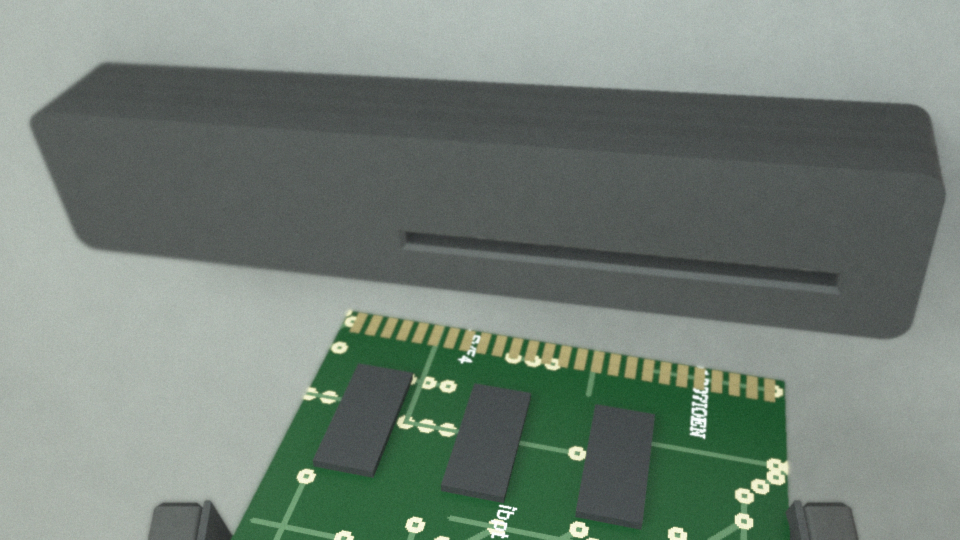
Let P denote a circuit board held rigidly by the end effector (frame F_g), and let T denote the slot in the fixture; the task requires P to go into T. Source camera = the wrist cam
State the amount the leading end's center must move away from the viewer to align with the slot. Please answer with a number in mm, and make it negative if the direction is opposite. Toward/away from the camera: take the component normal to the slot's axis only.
-8
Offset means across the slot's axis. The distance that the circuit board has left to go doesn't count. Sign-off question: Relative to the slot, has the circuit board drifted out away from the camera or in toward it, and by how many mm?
Out away from the camera, 8 mm
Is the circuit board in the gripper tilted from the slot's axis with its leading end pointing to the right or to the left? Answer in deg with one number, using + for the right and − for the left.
-3
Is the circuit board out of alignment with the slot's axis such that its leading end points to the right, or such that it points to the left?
Left
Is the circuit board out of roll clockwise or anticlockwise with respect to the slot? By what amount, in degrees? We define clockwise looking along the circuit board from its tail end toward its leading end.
Clockwise, 5 degrees
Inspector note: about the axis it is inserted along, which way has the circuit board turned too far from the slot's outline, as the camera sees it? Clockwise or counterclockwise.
clockwise
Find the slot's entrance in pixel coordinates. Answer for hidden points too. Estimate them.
[607, 260]
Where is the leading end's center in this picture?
[558, 347]
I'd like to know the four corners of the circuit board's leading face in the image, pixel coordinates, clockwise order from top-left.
[354, 309], [778, 378], [776, 387], [355, 319]
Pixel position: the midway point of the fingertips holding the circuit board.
[501, 517]
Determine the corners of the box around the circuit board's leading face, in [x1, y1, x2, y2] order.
[354, 309, 778, 387]
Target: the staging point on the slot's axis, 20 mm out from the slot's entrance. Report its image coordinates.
[577, 369]
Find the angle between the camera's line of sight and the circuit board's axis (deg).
44 degrees
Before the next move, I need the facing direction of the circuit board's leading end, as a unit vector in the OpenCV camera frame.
[0.23, -0.61, 0.76]
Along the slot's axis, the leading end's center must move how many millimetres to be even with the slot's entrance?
10 mm
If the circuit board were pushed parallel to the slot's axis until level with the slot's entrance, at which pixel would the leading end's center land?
[573, 298]
